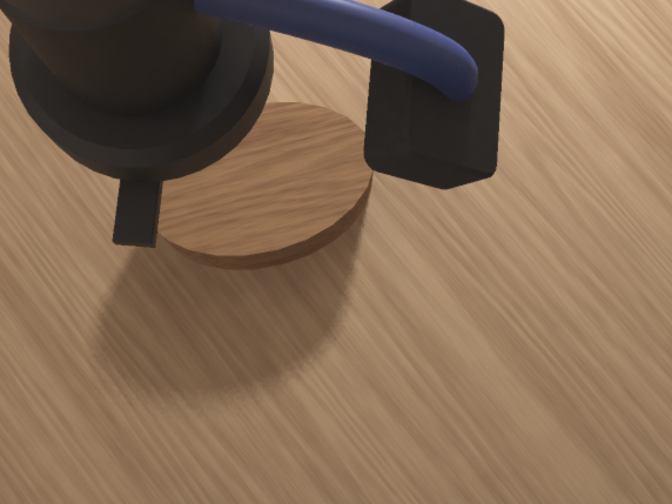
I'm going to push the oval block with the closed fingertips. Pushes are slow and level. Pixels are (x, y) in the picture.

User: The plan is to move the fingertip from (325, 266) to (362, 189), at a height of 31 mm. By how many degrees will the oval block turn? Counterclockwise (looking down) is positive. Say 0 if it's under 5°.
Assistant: 13
